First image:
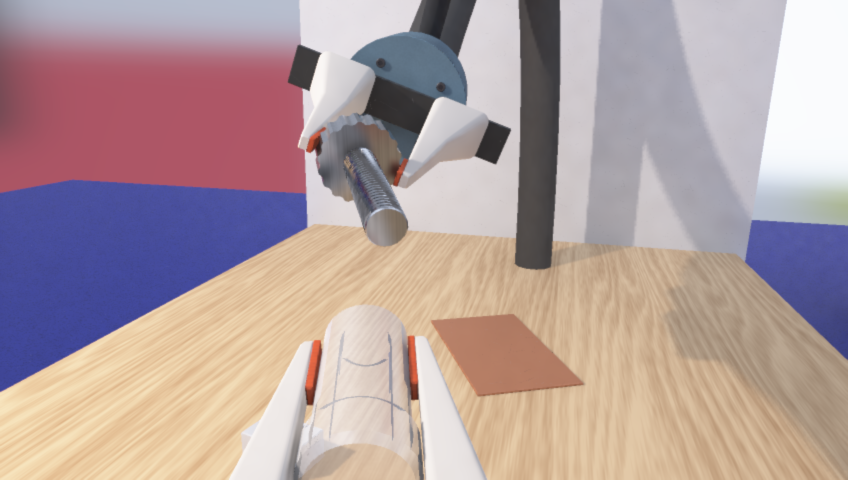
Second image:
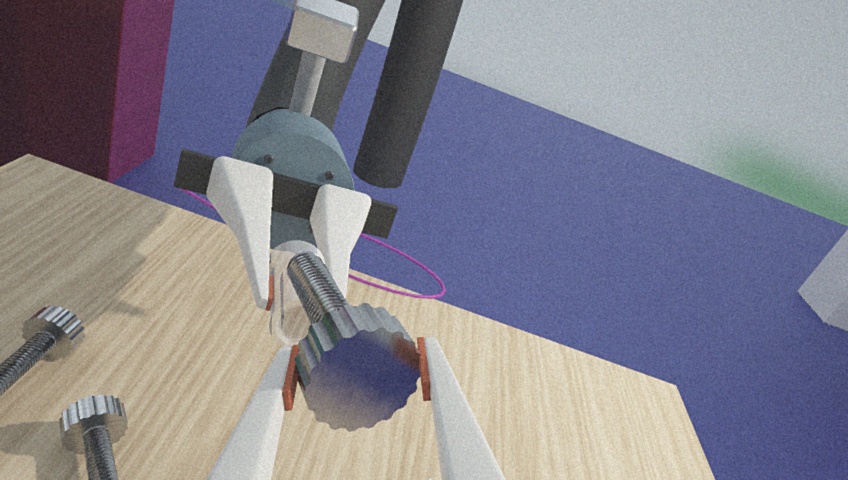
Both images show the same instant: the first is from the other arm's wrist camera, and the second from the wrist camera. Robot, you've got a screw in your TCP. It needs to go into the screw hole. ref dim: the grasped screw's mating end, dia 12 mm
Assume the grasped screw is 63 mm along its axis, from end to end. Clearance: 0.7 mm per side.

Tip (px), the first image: (386, 227)
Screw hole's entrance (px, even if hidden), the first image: (366, 339)
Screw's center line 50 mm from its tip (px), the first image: (360, 164)
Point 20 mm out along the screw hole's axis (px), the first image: (368, 301)
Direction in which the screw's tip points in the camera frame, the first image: [0.23, 0.44, -0.87]
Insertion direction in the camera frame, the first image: [0.06, 0.41, -0.91]
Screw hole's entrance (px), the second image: (300, 325)
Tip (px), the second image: (304, 267)
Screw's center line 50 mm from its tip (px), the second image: (350, 351)
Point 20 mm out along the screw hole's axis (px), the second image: (303, 358)
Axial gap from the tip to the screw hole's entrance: 10.2 mm
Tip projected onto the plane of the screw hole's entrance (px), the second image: (303, 253)
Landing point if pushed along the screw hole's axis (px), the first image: (387, 243)

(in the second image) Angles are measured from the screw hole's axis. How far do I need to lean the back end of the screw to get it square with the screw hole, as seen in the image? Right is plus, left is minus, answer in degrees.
-10°

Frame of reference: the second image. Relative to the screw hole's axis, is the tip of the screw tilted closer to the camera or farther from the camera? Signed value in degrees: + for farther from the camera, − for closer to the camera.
0

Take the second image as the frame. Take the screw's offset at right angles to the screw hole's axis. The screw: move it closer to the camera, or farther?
Farther

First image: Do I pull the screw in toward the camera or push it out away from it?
Push it out away from the camera, 28.0 mm.

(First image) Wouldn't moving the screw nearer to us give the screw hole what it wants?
No
